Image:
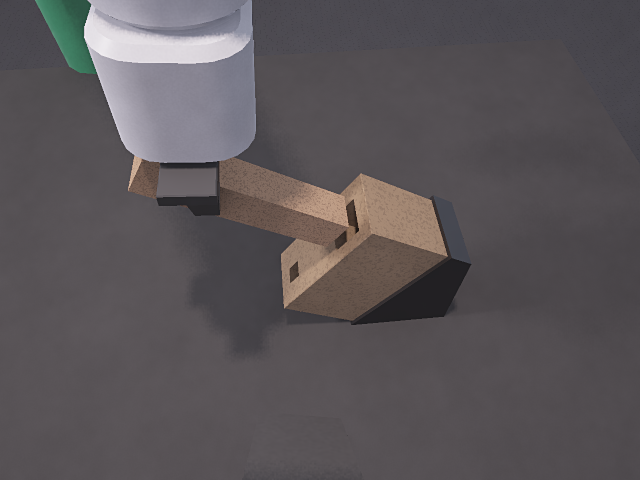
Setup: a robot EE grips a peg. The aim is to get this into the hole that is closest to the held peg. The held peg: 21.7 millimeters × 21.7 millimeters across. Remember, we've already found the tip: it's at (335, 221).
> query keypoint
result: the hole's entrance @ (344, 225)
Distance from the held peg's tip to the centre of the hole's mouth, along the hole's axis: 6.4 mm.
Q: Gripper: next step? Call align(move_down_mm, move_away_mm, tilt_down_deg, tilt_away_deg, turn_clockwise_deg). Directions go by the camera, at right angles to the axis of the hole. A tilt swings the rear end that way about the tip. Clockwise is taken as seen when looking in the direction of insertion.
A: align(0.2, -0.4, 0, 0, 0)
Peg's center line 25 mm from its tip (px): (298, 210)
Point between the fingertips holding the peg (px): (208, 193)
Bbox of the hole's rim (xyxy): [331, 198, 359, 251]
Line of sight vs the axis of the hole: 58 degrees
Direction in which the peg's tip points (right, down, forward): [0.84, 0.24, 0.49]
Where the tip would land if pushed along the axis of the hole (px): (344, 224)
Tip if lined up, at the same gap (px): (335, 222)
